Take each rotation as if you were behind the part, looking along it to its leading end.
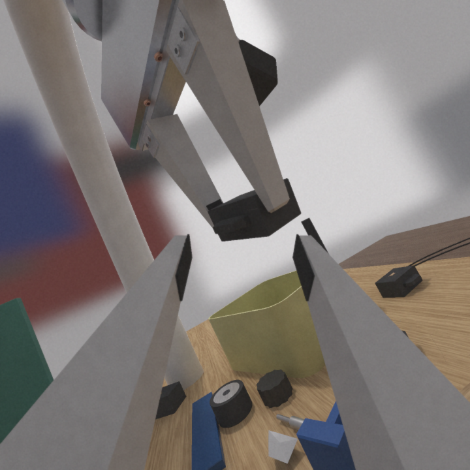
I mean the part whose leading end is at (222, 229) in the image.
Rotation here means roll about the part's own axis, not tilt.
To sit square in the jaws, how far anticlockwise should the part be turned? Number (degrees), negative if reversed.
-11
